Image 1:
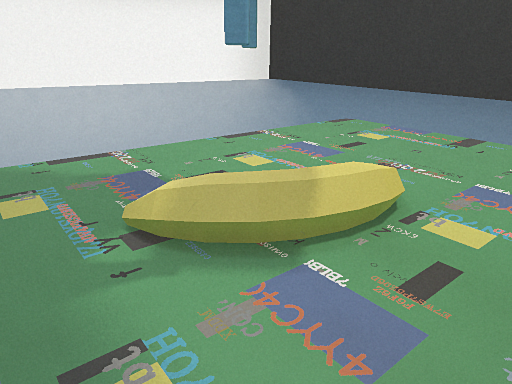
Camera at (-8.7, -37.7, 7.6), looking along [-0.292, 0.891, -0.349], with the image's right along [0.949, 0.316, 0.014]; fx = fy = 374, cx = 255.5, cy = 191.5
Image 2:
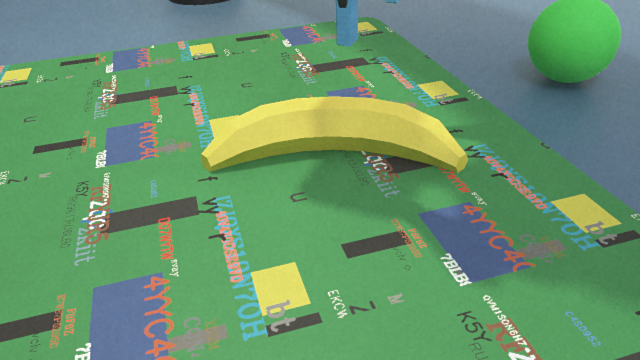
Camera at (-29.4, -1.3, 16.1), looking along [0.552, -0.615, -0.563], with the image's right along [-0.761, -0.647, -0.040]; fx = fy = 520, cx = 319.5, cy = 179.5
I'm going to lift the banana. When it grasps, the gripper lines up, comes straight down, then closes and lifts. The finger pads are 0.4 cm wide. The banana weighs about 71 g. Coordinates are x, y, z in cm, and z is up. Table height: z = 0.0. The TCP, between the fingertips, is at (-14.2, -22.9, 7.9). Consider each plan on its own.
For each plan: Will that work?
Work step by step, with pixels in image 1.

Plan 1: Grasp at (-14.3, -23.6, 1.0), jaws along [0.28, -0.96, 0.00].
Open fingertips: (229, 245) and (241, 189)
Their height above the table: 1.0 cm
Way in: clear.
The fingers overlap it by 1.7 cm from their tips.
Width at the pads: 3.0 cm
Once gripped, the pads press on it head-on.
Weight: about 71 g
Center of mass: (291, 199), 2.7 cm horizontally from the middle of where it's gripped
The pads can hold that.
Answer: Yes

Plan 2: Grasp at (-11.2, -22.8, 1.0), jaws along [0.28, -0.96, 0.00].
Open fingertips: (316, 250) and (302, 192)
Their height above the table: 1.0 cm
Way in: clear.
The fingers overlap it by 1.8 cm from their tips.
Width at the pads: 3.4 cm
Once gripped, the pads press on it about 15° from head-on.
Weight: about 71 g
Center of mass: (291, 199), 1.1 cm horizontally from the middle of where it's gripped
The pads can hold that.
Answer: Yes

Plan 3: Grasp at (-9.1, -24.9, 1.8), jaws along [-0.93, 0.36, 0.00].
Open fingertips: (287, 204) and (443, 252)
Their height above the table: 1.8 cm
Way in: a finger hits the banana at (290, 181).
Answer: No
